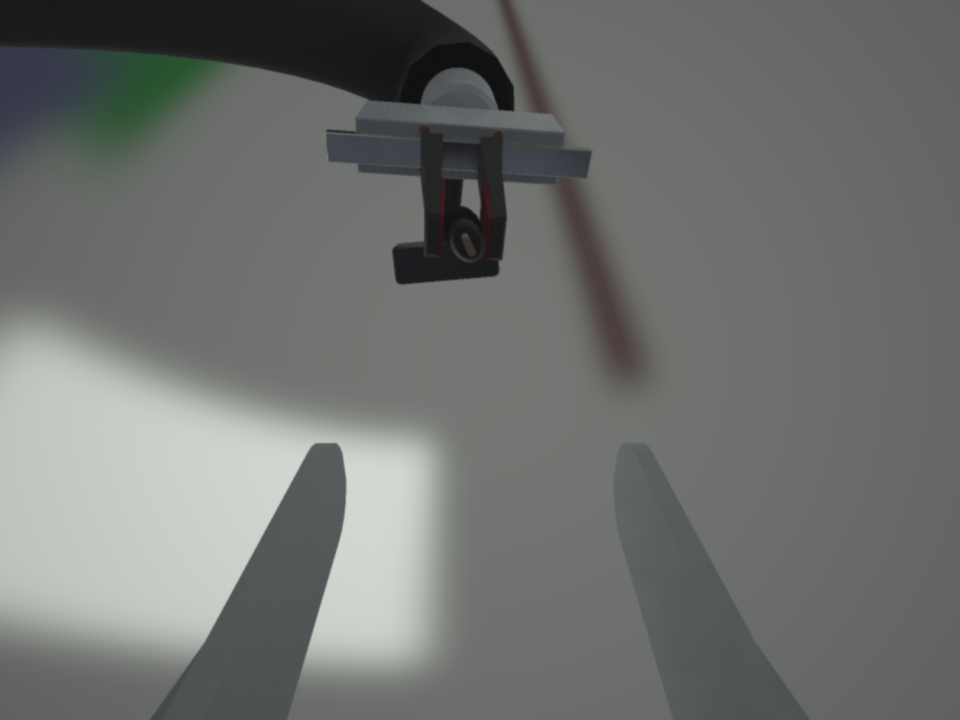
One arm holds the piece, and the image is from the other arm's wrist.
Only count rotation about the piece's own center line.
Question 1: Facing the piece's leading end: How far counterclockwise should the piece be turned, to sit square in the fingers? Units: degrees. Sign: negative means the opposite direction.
-28
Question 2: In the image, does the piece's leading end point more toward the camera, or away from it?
toward
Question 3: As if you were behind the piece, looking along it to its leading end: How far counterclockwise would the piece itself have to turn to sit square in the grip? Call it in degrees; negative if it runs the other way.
28
